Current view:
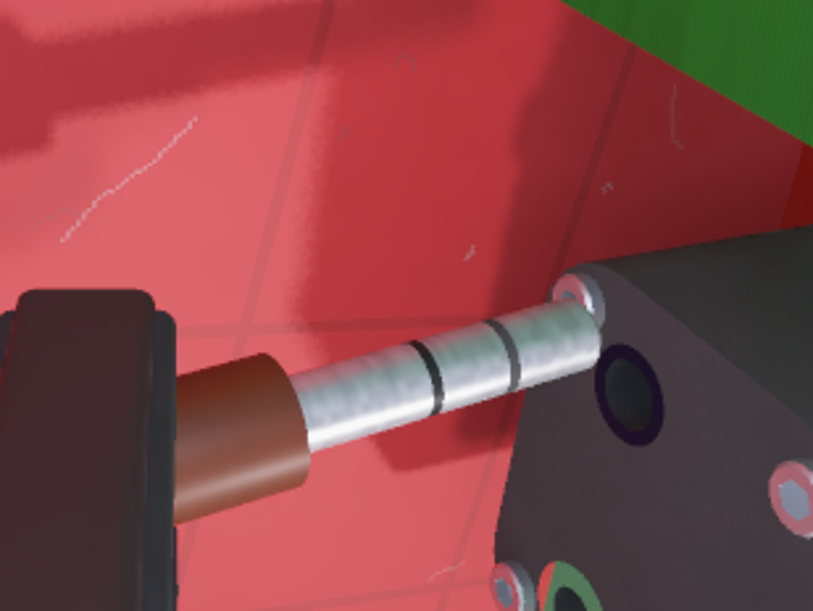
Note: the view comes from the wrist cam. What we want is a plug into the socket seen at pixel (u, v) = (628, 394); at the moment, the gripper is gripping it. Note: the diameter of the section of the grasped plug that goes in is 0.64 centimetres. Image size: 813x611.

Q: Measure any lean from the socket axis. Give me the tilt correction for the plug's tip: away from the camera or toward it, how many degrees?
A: Away from the camera, 3°
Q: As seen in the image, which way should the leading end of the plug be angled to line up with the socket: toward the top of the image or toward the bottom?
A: bottom
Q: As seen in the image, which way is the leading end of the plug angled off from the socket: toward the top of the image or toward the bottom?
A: top
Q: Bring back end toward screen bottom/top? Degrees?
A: Toward screen top, 4°
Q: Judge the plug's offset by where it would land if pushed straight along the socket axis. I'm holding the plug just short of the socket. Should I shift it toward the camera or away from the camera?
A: I should shift it away from the camera.
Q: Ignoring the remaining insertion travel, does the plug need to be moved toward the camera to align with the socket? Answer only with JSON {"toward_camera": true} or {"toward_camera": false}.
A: {"toward_camera": false}
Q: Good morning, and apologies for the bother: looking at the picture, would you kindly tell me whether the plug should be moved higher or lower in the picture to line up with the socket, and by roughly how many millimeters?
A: Lower, by 6.4 mm
